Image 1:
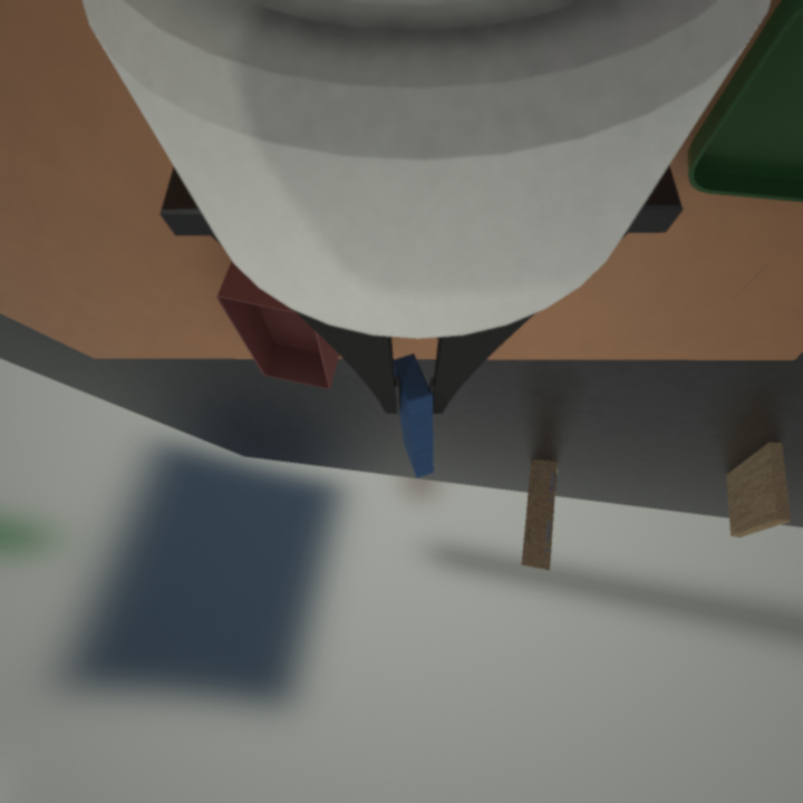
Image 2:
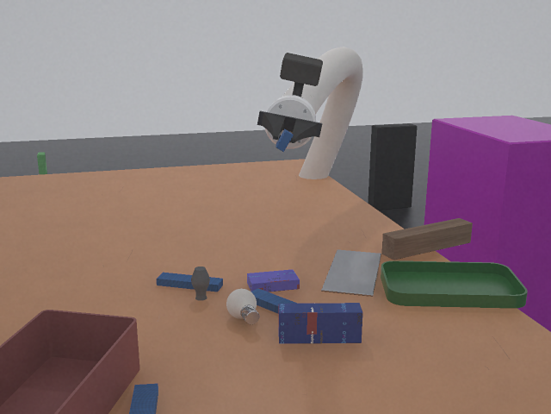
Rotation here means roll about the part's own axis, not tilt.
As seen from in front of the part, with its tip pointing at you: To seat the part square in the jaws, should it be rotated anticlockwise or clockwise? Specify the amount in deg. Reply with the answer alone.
anticlockwise, 19.1°
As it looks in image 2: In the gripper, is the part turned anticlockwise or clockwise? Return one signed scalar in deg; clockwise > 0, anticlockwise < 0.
+19.1
